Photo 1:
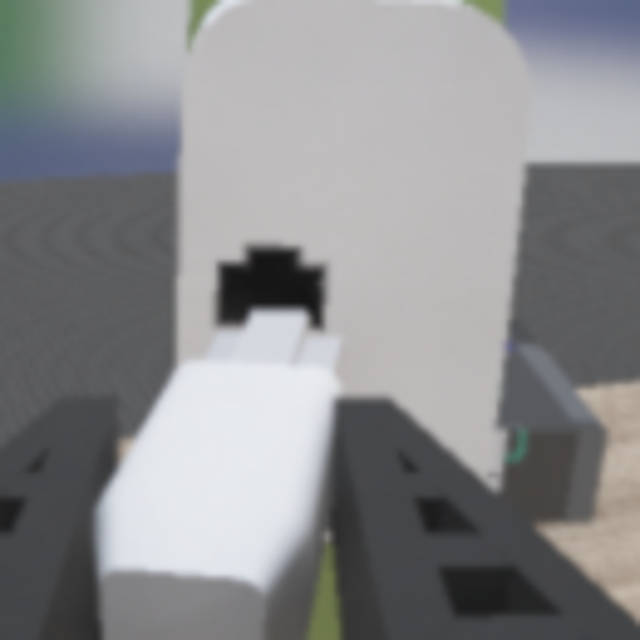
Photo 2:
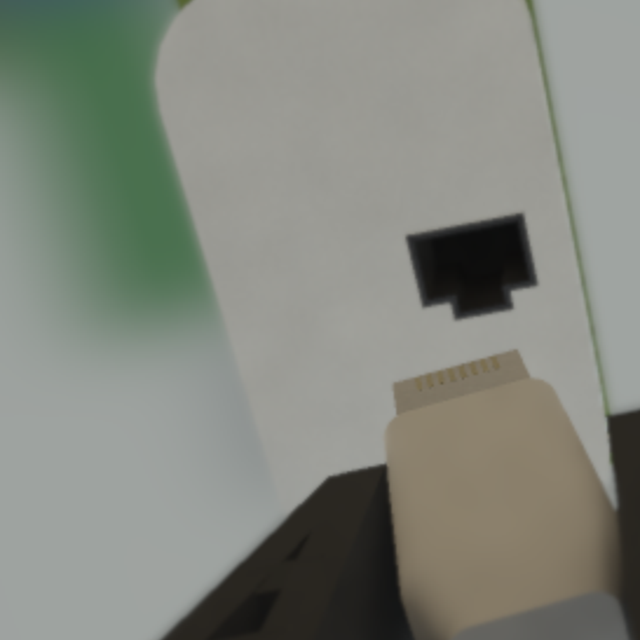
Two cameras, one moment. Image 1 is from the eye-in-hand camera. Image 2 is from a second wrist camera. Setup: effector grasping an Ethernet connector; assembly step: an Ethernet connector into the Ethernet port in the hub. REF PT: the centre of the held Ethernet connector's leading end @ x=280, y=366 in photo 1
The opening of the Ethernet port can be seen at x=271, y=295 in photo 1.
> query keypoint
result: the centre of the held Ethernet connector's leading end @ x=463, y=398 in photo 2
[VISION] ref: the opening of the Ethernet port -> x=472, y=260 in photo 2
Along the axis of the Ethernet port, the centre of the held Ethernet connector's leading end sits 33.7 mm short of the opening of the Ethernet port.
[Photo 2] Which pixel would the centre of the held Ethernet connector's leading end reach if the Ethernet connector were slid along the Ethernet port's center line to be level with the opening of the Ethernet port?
x=479, y=293

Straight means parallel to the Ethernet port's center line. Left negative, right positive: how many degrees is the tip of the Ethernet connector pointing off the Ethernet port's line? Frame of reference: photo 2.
-8.4°

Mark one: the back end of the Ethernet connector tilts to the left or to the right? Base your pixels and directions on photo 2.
right

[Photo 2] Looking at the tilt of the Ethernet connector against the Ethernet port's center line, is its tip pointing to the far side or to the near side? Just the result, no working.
Far side

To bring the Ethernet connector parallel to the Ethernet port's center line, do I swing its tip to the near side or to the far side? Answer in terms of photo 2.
Near side

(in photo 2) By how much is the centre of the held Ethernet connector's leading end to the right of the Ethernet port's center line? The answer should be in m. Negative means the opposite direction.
0.0013

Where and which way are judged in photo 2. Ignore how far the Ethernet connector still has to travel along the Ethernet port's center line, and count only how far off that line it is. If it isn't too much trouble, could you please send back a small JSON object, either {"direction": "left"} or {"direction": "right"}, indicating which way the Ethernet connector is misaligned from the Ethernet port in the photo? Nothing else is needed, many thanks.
{"direction": "right"}

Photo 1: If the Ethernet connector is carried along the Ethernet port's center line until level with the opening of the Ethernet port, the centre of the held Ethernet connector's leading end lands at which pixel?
x=272, y=265

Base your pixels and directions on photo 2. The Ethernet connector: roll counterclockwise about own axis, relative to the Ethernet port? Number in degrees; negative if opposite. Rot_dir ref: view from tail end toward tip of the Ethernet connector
2.1

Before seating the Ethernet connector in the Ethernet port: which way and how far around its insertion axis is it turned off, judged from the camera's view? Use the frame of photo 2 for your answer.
counterclockwise 2.1°

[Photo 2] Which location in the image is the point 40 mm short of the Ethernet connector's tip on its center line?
x=529, y=618

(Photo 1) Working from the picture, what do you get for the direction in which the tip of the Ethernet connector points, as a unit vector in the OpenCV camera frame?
[0.15, -0.37, 0.92]

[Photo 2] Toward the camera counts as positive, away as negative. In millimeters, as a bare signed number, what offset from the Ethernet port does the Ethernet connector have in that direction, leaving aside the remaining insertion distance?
-3.6

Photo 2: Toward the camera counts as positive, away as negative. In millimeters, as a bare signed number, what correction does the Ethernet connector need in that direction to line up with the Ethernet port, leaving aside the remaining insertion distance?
3.6

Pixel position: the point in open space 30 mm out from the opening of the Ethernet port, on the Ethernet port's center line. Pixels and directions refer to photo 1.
x=276, y=389
